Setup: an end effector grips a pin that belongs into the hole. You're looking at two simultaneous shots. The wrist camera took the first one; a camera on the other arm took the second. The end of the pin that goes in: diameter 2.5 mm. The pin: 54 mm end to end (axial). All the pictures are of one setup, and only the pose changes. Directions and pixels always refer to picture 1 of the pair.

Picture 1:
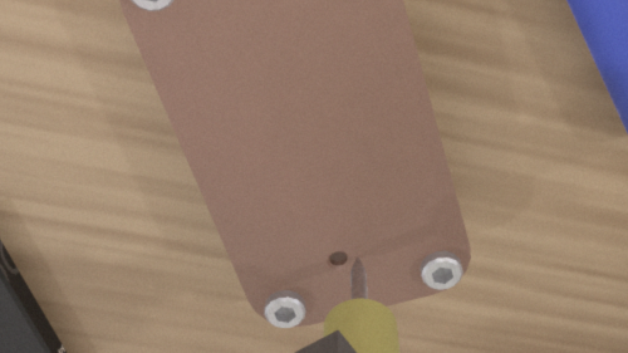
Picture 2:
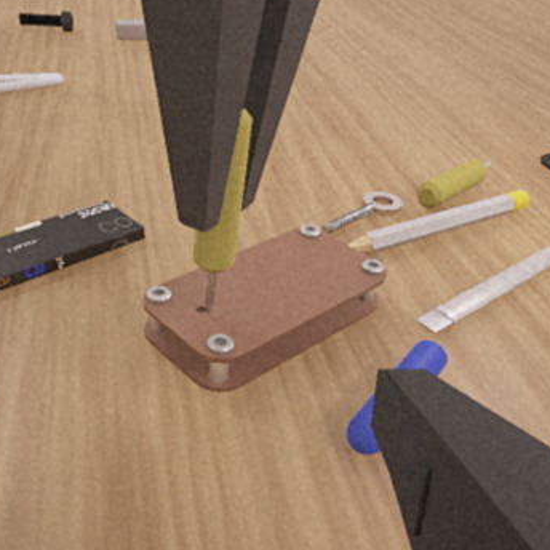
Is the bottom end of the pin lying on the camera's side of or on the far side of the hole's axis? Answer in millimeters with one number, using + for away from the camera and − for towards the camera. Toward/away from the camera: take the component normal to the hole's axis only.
0

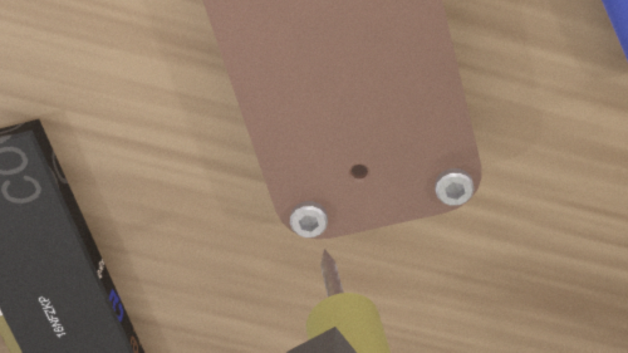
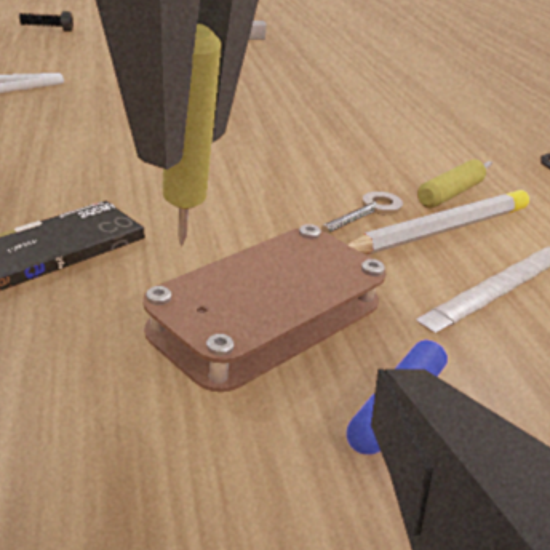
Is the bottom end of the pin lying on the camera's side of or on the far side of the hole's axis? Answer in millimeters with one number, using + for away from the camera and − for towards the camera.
4
